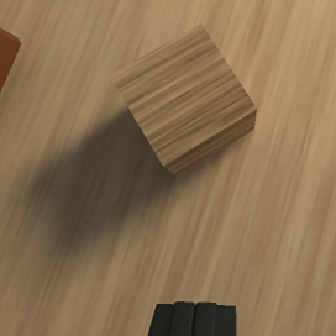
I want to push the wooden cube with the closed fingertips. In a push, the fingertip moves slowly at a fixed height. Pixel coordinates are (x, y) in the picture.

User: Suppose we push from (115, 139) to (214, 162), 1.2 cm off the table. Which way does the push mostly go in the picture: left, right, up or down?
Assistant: right

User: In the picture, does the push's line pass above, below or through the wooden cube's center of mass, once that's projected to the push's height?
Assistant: Below it

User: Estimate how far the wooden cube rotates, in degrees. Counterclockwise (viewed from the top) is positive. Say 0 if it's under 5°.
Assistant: 37
